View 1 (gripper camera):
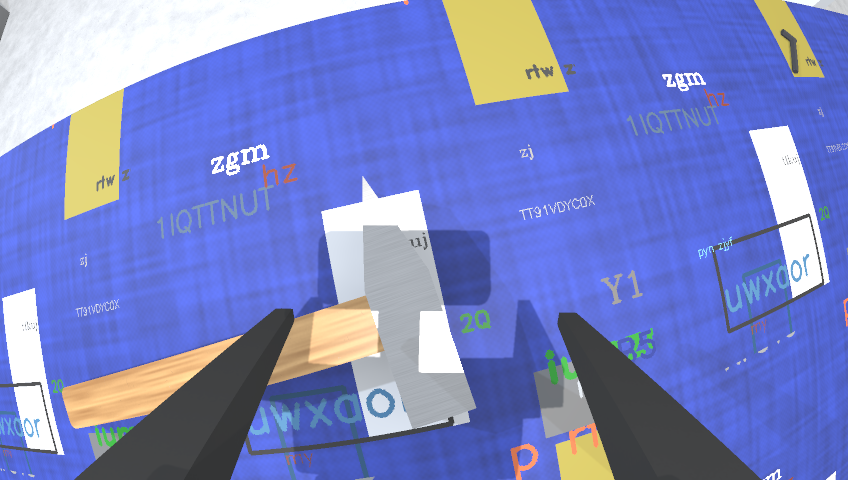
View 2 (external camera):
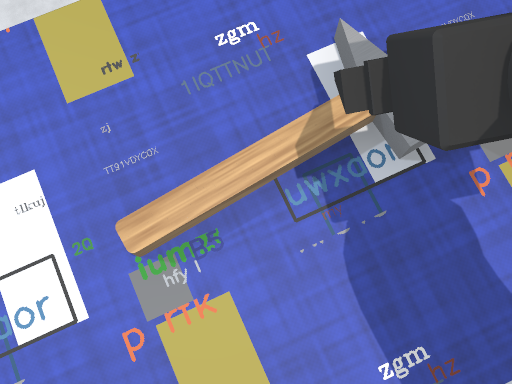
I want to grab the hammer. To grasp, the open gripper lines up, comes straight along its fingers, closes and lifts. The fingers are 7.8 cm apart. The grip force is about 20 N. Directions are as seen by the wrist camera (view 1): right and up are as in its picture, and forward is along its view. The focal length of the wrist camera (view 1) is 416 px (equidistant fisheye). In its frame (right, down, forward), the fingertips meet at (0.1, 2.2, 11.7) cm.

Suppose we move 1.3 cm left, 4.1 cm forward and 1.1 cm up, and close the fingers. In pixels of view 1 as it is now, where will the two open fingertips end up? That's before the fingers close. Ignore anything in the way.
(293, 268) and (493, 271)

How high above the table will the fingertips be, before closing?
1.0 cm

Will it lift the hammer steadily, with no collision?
Yes
